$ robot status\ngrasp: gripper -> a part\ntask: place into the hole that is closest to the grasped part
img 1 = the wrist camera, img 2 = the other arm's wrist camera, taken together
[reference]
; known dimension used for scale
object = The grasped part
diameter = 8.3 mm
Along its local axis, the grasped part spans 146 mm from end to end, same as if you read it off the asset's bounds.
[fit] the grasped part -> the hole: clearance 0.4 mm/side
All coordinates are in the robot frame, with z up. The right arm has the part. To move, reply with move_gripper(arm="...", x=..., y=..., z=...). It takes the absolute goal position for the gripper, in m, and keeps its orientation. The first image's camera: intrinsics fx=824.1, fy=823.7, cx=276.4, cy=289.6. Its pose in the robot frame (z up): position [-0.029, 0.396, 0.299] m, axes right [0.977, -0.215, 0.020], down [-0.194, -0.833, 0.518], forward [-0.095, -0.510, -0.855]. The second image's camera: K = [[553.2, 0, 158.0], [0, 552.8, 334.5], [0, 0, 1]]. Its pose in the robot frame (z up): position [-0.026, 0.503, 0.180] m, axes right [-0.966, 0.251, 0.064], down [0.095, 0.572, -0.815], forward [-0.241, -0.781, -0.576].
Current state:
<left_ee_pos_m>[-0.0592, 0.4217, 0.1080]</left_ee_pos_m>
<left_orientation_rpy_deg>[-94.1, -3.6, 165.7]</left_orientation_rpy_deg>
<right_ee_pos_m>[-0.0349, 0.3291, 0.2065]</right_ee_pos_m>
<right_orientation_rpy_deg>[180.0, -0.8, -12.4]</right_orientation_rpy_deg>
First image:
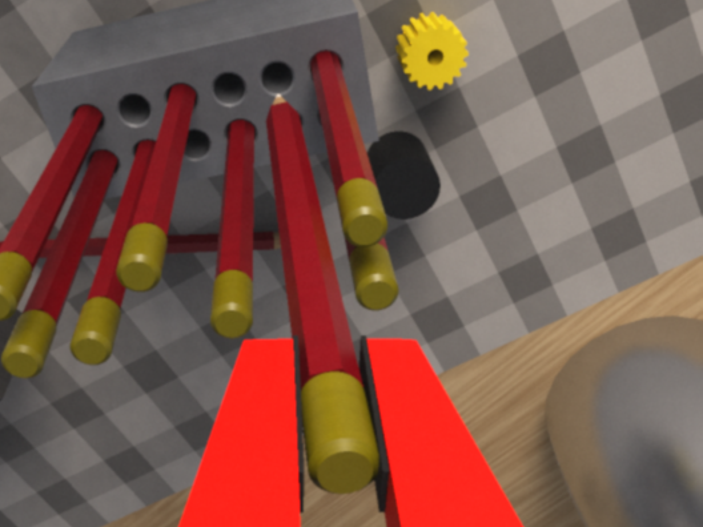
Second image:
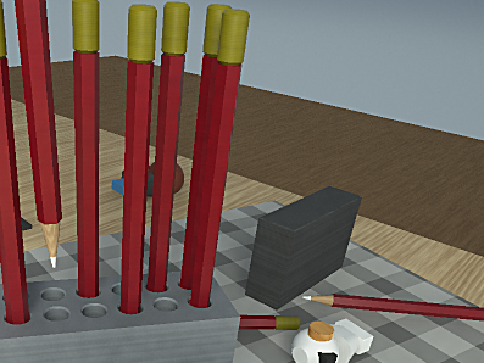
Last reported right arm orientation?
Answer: [180.0, -0.8, -12.4]

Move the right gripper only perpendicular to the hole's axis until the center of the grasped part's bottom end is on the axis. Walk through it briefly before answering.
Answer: Now at [-0.0349, 0.3291, 0.2065]
Move by [-0.0002, -0.0016, 0.0000]
x: -0.0349 - 0.0002 = -0.0351
y: 0.3291 - 0.0016 = 0.3275
z: 0.2065 + 0.0000 = 0.2065
So: move_gripper(arm="right", x=-0.0351, y=0.3275, z=0.2065)
